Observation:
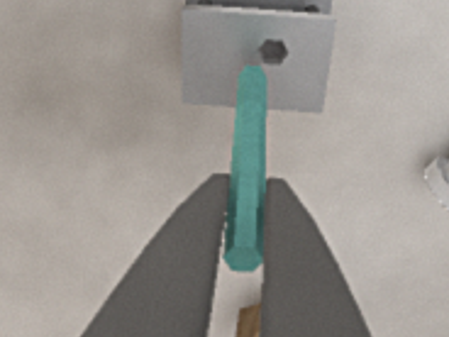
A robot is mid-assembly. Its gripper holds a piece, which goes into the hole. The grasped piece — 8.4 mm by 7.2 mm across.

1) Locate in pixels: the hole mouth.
[273, 52]

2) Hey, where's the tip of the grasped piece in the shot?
[252, 76]

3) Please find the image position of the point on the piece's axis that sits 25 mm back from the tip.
[250, 123]

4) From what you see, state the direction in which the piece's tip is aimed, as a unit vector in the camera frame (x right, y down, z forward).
[0.09, -0.56, 0.82]

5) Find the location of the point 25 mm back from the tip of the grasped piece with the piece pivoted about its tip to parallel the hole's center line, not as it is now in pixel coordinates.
[250, 123]

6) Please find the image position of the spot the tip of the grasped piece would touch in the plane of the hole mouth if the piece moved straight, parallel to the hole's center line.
[253, 64]

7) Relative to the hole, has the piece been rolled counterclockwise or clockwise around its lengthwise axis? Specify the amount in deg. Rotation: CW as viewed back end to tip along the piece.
0°

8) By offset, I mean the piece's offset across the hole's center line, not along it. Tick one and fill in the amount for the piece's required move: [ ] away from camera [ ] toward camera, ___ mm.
Toward camera, 4 mm
